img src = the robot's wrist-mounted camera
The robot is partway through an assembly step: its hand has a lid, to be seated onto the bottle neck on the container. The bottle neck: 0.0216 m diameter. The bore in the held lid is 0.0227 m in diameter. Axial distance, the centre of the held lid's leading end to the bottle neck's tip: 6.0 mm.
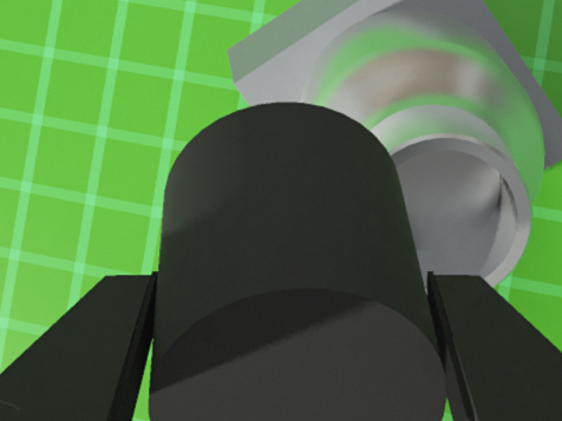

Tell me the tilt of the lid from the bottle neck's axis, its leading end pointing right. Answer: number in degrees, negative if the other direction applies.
-1
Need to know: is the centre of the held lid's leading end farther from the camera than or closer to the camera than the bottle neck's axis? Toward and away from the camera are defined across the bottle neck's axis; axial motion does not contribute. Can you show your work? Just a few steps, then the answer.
Leading end at [282, 201], bottle neck at [443, 221]
Gap along the axis ≈ 6.0 mm
Pushed straight on, it lands at [283, 182]
Its miss has a component of 62.4 px closer to the camera
Scale that way ≈ 8.01 px/mm
Offset = 62.4 / 8.01 = 7.8 mm
So: closer
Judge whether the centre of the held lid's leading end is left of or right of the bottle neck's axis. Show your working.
Leading end at [282, 201], bottle neck at [443, 221]
Gap along the axis ≈ 6.0 mm
Pushed straight on, it lands at [283, 182]
Its miss has a component of 152.0 px left
Scale that way ≈ 8.44 px/mm
Offset = 152.0 / 8.44 = 18.0 mm
So: left
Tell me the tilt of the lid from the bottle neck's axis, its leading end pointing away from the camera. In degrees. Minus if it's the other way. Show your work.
If it were straight, the lid would be seen about 21° from end-on
It's seen about 37° from end-on
Its tail end leans 37 - 21 = 16° farther from the camera, so its leading end points closer to the camera
So: -16
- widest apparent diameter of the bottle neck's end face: 174 px
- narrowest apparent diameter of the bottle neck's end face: 163 px
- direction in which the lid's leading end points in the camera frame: [-0.06, -0.44, 0.90]
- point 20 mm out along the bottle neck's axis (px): [468, 296]
